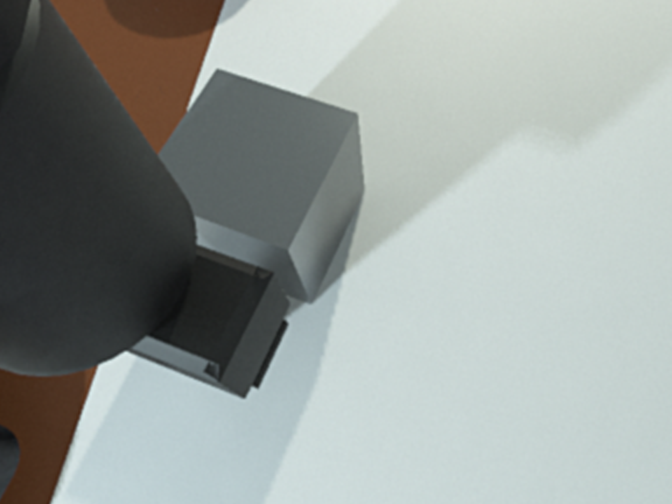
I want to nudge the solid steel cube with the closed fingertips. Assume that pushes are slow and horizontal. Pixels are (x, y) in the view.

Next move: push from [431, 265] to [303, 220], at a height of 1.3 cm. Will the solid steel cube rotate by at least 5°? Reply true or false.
false
